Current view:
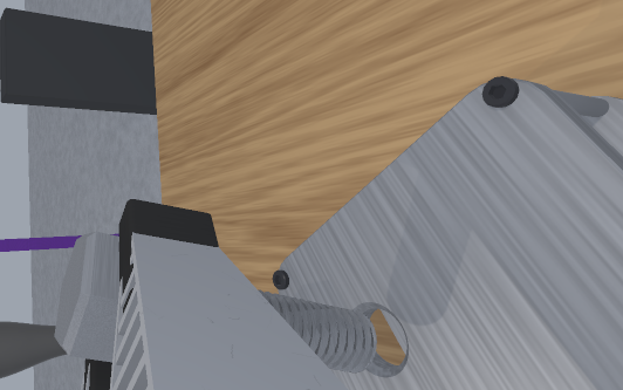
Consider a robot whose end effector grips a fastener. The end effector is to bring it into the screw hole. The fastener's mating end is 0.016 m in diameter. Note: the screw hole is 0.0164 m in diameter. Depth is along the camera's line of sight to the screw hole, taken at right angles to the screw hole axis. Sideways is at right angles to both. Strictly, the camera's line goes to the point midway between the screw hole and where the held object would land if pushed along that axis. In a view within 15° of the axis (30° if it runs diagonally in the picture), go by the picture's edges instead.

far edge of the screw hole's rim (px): (354, 343)
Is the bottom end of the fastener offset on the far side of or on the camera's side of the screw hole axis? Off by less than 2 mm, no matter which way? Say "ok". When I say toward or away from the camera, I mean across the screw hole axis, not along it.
camera's side
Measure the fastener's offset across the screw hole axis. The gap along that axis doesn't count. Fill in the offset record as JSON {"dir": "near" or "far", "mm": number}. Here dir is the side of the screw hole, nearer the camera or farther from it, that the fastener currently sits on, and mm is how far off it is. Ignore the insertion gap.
{"dir": "near", "mm": 5.9}
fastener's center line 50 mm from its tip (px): (180, 309)
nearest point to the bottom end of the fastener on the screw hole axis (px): (340, 346)
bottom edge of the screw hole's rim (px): (386, 369)
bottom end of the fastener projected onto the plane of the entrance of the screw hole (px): (391, 334)
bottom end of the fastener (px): (355, 341)
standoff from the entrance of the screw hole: 14.1 mm
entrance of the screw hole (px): (375, 339)
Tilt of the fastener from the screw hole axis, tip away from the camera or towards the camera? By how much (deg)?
towards, 3°
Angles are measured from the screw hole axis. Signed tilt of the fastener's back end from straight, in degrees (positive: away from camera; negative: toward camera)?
+3°
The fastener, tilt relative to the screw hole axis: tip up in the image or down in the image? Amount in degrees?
down, 17°
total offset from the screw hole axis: 5.9 mm
